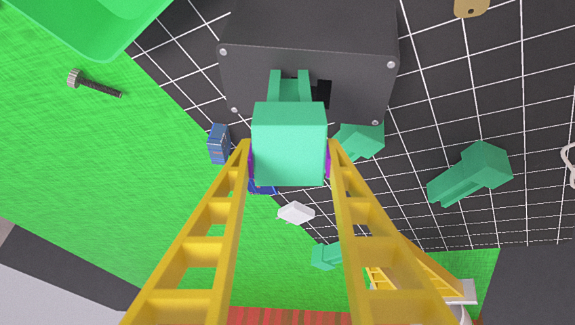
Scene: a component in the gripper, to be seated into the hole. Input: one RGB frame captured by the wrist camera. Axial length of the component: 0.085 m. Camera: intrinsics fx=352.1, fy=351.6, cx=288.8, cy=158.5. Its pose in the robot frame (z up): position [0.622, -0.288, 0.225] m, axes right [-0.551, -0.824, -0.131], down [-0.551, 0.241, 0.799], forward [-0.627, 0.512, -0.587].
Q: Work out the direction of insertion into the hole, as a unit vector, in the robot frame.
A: [0.00, 0.00, -1.00]
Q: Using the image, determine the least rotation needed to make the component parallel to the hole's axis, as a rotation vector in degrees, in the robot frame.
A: [-17, -13, 0]
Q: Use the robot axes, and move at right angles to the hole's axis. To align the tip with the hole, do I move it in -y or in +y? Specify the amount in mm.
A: -y, 6.5 mm
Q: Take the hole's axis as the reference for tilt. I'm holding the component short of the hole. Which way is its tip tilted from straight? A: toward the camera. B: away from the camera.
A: B
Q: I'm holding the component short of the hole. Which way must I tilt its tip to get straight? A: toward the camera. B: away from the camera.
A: A
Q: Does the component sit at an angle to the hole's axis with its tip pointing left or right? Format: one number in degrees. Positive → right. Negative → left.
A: -5
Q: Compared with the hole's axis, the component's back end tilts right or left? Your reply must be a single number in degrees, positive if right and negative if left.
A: +5
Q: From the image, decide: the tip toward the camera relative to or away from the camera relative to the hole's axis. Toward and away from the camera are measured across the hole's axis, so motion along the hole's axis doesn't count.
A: toward
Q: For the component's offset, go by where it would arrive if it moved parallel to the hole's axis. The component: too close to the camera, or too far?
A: Too close
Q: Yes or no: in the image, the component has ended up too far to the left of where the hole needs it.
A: Yes
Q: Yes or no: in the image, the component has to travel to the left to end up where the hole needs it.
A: No
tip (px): (289, 87)
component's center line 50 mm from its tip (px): (289, 122)
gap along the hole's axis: 5.8 mm
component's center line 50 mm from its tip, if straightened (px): (277, 145)
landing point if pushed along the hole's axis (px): (290, 81)
